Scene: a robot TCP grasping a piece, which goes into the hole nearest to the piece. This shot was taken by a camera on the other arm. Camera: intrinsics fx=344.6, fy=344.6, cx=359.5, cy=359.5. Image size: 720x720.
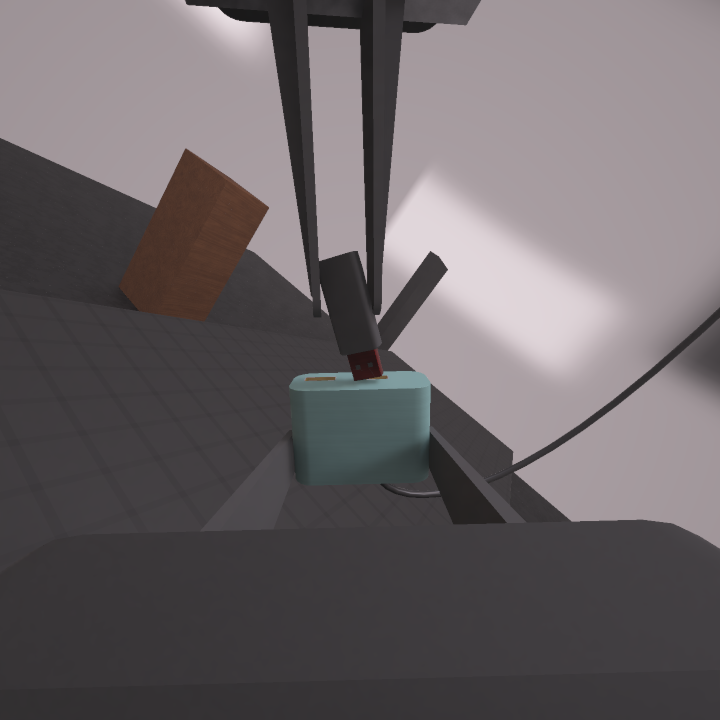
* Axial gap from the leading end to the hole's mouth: 2 mm

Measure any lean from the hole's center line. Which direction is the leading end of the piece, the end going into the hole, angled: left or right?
right

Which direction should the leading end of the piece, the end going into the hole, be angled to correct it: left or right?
left
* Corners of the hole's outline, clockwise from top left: x=357, y=376, x=387, y=375, x=388, y=378, x=357, y=379
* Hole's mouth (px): x=372, y=377

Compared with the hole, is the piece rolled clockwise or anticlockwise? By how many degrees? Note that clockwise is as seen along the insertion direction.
15° clockwise
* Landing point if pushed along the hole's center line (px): x=369, y=380
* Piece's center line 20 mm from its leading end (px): x=356, y=330

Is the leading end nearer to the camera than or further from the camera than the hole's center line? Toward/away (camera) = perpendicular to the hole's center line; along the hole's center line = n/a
Nearer

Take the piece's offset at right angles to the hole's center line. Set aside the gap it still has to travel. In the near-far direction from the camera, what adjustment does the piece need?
Move it farther from the camera.

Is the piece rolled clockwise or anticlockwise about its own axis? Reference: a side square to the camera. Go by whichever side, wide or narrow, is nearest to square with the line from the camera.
Clockwise
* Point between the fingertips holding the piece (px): x=346, y=315
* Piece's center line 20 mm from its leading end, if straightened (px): x=368, y=329
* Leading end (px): x=368, y=377

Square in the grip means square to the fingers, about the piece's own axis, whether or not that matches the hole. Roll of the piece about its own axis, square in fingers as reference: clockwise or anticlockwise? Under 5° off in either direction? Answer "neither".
Clockwise

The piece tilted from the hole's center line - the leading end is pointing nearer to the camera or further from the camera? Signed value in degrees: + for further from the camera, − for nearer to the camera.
1
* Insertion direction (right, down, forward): [0.02, 0.98, 0.22]
